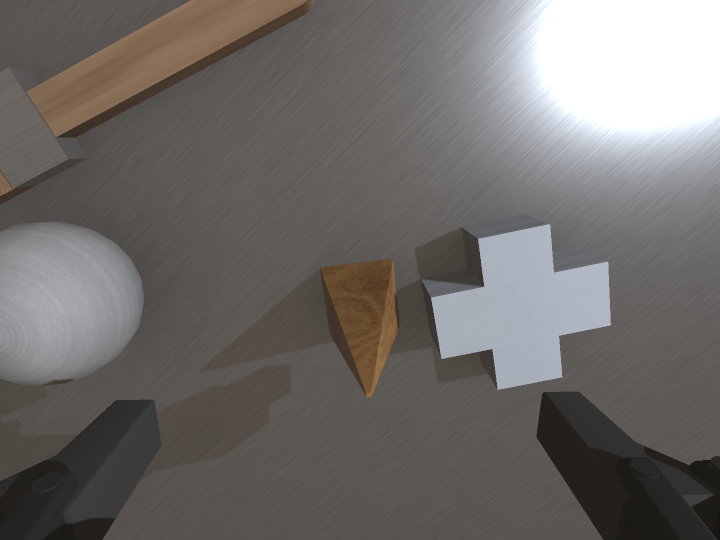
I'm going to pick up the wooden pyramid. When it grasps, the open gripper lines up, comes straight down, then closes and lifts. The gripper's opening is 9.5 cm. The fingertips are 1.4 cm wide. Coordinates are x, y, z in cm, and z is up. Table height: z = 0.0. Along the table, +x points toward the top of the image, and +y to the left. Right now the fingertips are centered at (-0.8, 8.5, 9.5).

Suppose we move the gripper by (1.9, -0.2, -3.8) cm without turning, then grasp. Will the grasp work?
No.

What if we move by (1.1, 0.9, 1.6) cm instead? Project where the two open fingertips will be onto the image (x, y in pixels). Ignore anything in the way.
(71, 426) and (533, 416)

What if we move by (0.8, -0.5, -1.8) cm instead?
(200, 359) and (532, 354)

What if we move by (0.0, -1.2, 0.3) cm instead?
(203, 430) and (592, 422)

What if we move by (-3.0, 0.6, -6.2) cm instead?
(217, 390) and (450, 386)
